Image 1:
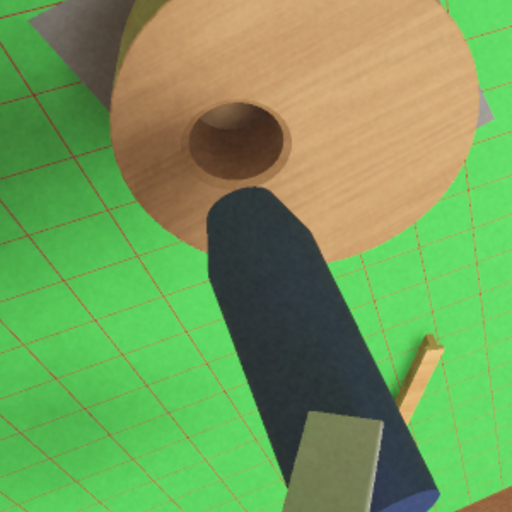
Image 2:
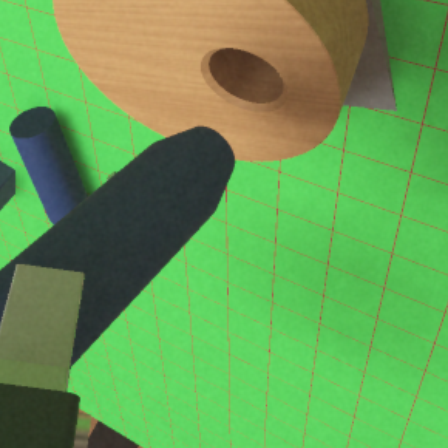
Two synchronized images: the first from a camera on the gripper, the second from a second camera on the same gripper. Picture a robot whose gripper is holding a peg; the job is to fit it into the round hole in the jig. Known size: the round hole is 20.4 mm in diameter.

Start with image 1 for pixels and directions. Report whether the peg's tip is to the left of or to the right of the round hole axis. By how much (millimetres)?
left, 0.5 mm
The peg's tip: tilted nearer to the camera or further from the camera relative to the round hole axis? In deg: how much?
nearer, 16 degrees
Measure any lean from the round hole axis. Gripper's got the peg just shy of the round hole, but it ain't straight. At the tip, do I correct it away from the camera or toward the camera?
Away
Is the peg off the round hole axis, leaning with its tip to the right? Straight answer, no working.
no
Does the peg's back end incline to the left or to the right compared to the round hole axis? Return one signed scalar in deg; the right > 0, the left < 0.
13
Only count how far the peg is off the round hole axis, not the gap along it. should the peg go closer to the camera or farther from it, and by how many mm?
closer to the camera, 0.7 mm
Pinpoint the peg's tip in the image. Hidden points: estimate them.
(241,210)
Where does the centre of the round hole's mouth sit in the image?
(237,146)
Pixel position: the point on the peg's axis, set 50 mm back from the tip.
(342,441)
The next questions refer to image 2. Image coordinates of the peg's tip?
(210,152)
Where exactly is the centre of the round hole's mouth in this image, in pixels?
(243,81)
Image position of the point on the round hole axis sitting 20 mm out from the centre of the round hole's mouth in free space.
(212,142)
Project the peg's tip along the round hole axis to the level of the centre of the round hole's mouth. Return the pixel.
(245,80)
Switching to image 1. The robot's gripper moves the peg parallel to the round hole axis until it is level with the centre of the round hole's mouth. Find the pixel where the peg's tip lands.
(235,149)
